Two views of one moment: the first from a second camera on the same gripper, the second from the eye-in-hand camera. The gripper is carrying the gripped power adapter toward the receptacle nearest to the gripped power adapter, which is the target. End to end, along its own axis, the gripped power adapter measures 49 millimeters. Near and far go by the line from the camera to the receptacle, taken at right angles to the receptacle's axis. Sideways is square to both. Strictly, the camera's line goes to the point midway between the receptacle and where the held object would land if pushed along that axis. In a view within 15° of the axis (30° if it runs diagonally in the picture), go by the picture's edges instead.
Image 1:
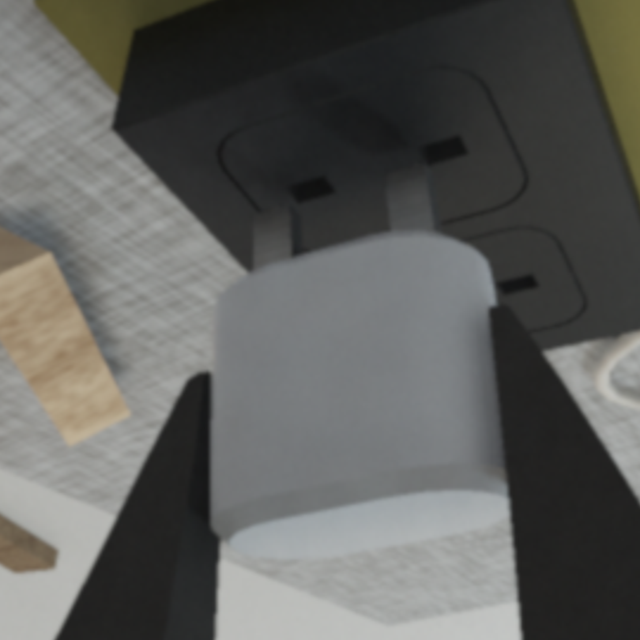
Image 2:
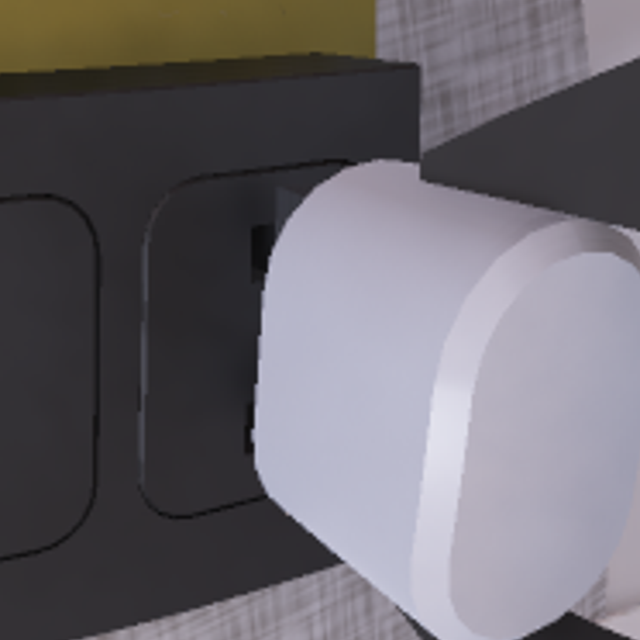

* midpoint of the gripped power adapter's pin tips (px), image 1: (341, 192)
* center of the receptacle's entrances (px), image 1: (375, 171)
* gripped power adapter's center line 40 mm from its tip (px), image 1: (363, 451)
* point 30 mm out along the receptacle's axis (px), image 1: (379, 342)
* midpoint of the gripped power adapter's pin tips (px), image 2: (283, 302)
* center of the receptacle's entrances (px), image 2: (264, 341)
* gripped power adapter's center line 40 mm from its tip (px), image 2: (492, 419)
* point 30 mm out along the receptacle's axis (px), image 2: (431, 415)
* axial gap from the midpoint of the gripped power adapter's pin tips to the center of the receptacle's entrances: 2.9 mm
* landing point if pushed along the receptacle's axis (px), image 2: (269, 296)
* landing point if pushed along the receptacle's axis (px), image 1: (341, 178)

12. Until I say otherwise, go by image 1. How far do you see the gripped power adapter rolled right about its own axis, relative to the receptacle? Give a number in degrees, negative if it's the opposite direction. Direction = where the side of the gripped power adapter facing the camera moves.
1

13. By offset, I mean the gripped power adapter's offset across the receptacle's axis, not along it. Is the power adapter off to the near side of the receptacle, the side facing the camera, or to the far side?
far

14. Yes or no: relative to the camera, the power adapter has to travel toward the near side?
Yes

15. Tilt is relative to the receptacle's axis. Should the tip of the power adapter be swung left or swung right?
It should be swung right.

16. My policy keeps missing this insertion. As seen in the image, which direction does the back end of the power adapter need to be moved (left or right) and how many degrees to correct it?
Left, 4 degrees

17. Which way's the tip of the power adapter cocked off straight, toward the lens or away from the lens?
Toward

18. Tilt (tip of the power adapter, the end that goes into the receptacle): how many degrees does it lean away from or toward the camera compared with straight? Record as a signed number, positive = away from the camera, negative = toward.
-6°

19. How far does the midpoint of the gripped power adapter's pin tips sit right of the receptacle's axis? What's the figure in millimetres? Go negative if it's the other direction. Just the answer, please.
-5.2
